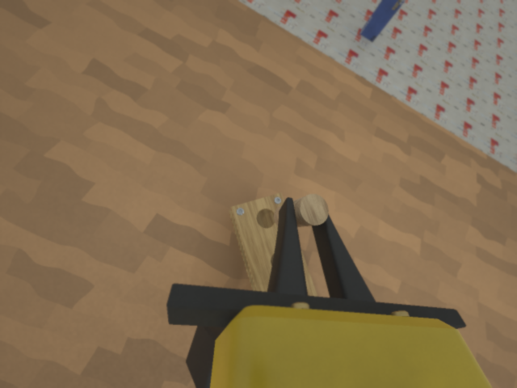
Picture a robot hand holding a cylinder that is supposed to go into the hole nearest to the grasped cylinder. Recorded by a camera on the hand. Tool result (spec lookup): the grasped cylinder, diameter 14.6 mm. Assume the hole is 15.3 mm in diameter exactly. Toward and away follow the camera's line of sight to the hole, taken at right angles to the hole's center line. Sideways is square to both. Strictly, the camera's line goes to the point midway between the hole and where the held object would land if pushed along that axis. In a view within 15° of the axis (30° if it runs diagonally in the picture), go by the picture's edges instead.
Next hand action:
Swing the cylinder's tail end 3 degrees up in the image, pivoting on its tip. Move the cylinder 4.4 mm up in the image and 2.6 mm towards the camera. Then guide it straight in.
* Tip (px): (284, 217)
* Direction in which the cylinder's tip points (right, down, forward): [-0.25, 0.21, 0.95]
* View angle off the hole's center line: 17 degrees
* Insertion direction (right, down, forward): [-0.22, 0.24, 0.94]
